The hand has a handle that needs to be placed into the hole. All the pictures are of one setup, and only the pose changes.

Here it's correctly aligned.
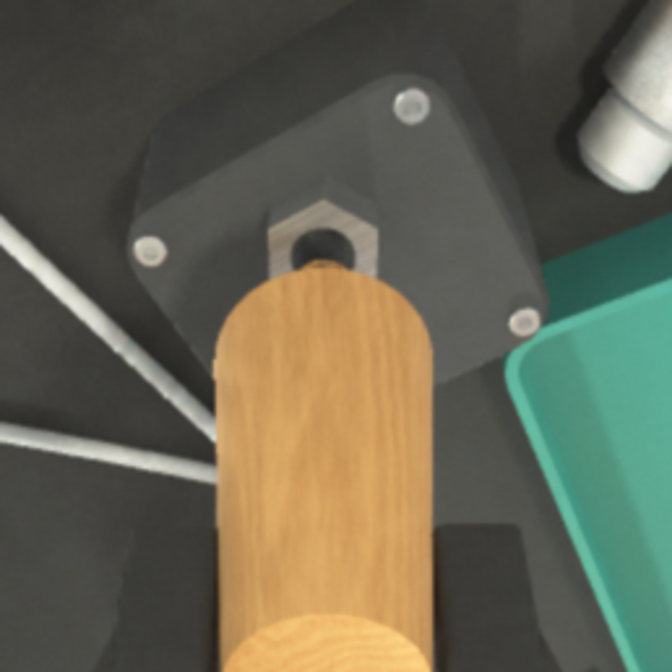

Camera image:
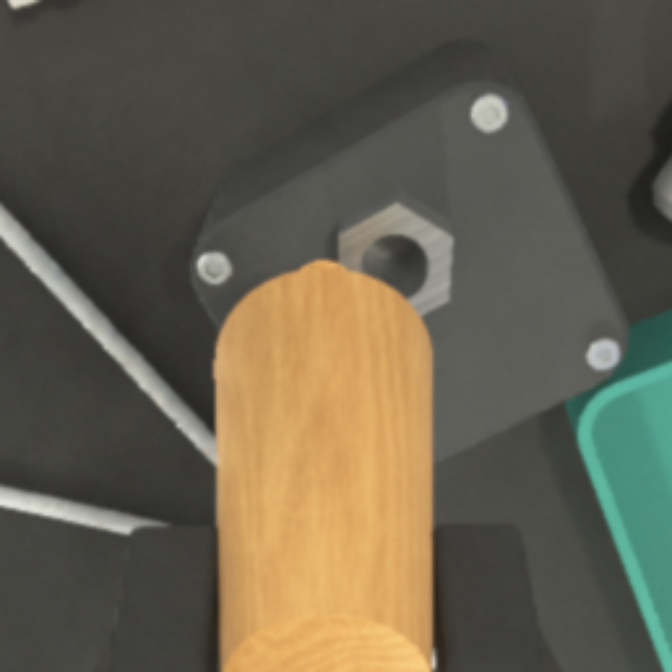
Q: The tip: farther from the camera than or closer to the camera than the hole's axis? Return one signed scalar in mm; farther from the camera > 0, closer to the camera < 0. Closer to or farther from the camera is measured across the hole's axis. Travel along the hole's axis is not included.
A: +3.0
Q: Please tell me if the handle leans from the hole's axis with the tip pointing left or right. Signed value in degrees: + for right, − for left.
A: -2
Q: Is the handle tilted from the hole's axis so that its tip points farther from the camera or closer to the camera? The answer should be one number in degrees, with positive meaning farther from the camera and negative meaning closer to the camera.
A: -11

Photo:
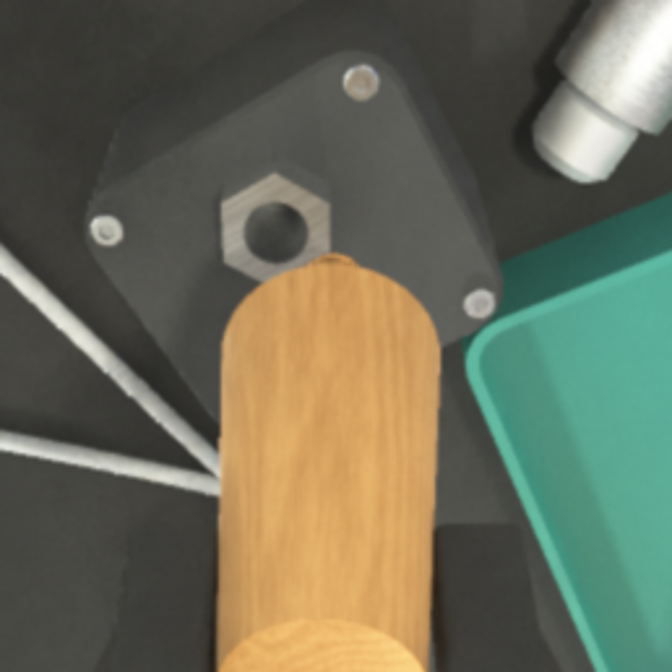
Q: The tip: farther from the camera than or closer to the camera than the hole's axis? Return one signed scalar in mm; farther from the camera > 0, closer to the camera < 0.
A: +1.2
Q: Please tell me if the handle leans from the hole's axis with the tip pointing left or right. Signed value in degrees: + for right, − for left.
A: +1
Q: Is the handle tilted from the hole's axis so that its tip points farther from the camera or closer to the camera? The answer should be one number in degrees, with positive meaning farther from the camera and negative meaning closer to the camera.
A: -5

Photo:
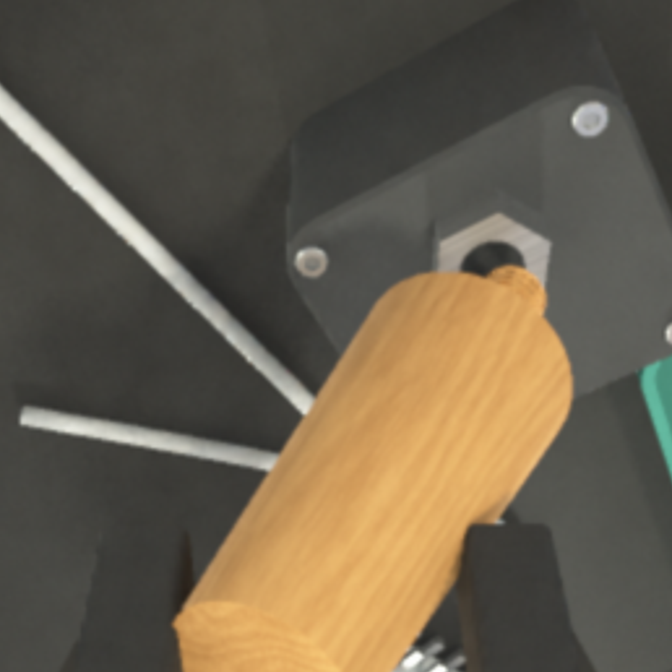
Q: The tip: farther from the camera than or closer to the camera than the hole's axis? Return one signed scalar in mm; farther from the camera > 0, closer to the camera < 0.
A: -2.8
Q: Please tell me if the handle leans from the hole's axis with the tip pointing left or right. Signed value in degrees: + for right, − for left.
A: +25

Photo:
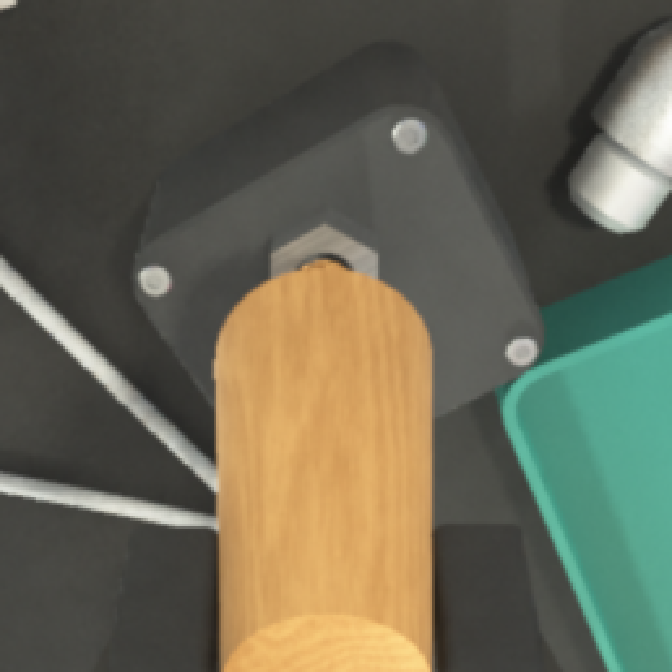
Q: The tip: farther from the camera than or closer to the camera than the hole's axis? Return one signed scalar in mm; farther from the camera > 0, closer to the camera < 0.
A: -4.1
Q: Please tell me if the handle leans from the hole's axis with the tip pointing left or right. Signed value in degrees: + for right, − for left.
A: +1
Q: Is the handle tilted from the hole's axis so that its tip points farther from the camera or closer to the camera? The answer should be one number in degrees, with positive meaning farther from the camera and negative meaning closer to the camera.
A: -6
